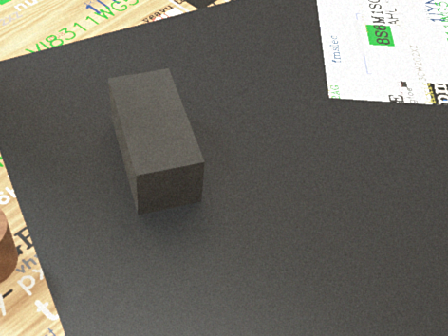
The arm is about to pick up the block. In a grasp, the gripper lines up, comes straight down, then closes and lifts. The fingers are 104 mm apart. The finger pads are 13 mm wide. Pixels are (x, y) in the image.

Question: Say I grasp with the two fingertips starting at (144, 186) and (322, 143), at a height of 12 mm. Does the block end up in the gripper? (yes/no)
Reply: no
